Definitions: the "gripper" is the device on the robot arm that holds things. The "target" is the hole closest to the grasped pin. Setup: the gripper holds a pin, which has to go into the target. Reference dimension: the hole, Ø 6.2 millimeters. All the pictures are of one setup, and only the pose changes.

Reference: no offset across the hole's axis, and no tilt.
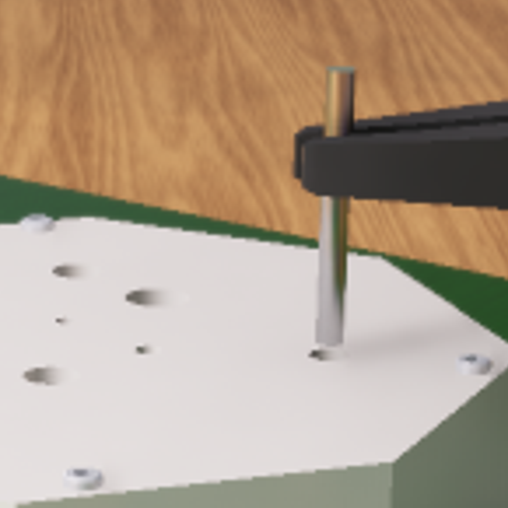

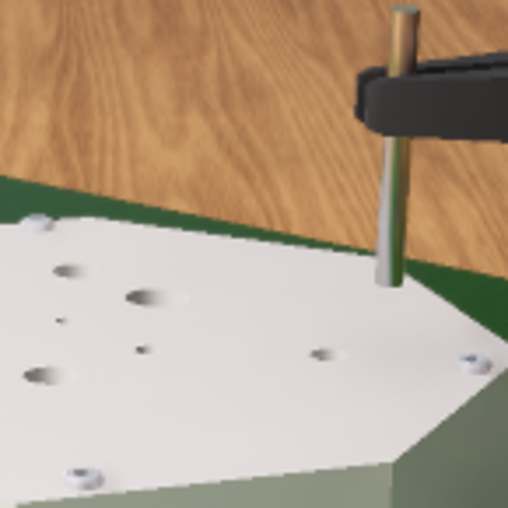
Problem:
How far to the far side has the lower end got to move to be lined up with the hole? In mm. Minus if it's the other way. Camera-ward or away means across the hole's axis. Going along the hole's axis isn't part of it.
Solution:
-2
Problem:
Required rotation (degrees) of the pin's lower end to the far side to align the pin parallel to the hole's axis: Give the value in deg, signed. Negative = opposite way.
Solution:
-2
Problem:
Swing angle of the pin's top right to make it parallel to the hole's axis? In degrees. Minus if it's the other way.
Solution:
0
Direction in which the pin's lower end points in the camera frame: [-0.01, 0.88, 0.47]
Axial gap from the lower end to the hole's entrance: 11 mm
